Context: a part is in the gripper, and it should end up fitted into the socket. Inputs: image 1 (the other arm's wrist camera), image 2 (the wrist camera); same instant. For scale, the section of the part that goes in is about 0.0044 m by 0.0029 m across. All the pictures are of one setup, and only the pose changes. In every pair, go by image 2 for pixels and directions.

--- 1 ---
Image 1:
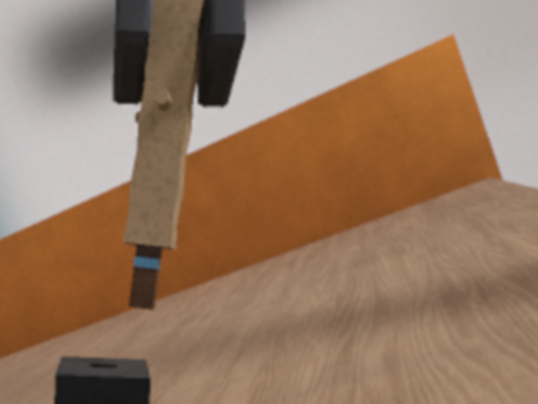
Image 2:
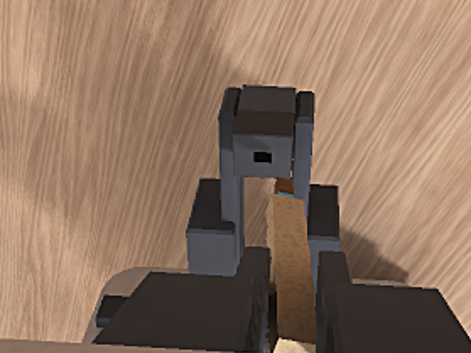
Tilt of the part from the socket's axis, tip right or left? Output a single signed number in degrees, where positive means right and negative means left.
-5

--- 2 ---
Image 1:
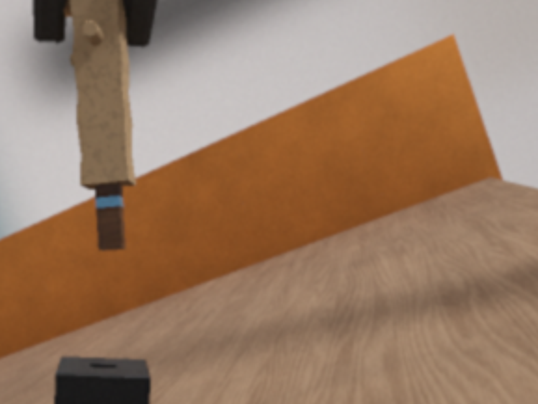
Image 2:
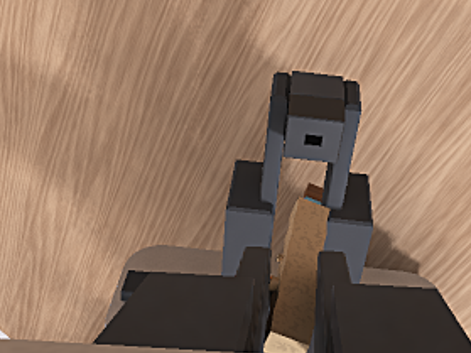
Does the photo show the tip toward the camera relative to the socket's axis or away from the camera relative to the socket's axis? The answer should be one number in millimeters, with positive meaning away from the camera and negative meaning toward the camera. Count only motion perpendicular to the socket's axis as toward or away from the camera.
1.4
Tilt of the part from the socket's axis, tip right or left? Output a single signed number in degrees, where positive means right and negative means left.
5

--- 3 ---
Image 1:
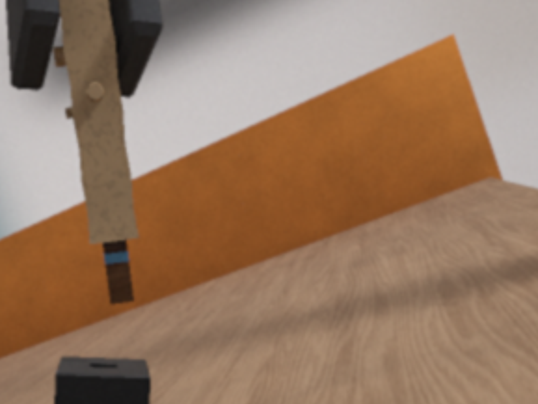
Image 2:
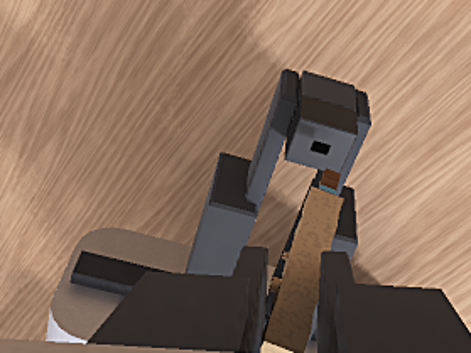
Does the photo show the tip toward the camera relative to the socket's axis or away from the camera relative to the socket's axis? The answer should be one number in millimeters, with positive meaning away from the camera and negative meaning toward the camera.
0.2
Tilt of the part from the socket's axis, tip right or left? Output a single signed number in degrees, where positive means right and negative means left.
10

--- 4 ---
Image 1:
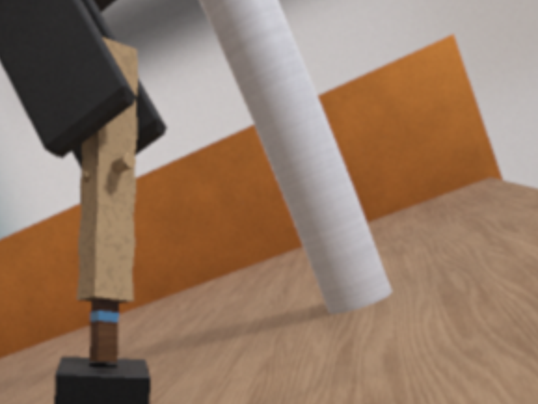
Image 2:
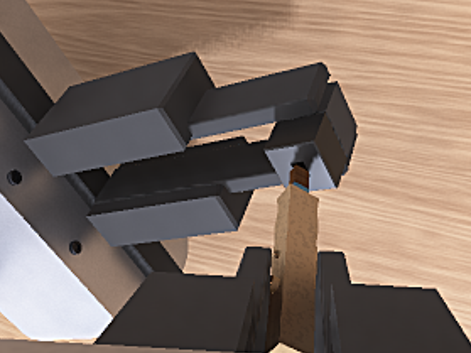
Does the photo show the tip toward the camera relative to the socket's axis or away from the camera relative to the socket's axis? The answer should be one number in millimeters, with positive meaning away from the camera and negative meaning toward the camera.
0.0
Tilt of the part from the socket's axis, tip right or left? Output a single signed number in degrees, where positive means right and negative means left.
-11
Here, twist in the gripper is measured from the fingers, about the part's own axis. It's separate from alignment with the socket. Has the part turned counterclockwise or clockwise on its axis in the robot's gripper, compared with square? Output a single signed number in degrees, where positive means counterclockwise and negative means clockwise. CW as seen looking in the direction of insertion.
-31

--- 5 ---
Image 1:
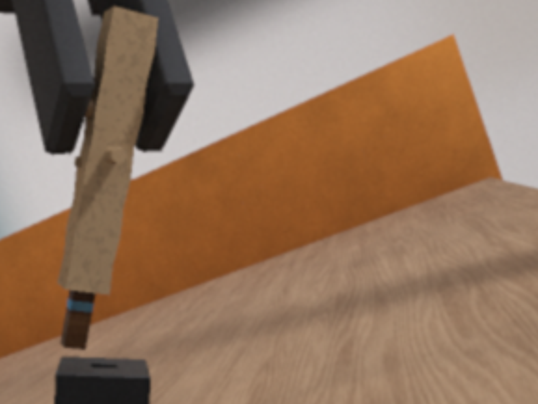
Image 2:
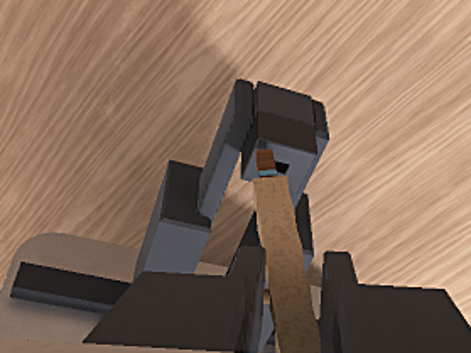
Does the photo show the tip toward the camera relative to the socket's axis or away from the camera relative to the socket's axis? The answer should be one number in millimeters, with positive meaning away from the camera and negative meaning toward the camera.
-7.0
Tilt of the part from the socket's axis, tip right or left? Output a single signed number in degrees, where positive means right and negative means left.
-7

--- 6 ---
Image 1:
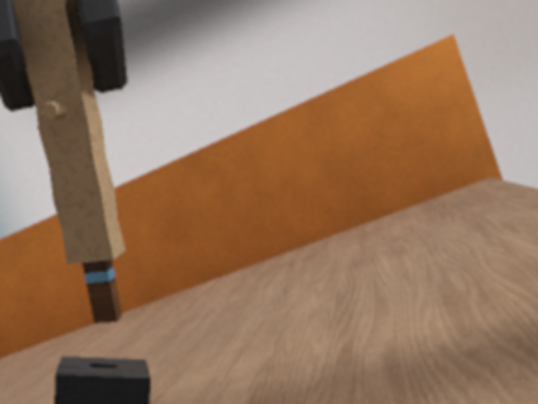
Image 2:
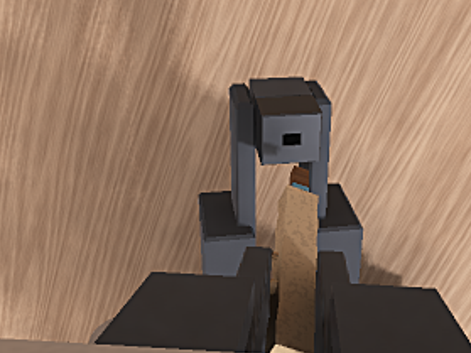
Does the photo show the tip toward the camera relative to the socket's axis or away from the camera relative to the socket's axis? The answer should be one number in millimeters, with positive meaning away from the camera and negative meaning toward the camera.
5.0
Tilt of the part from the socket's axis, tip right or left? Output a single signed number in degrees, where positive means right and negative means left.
15
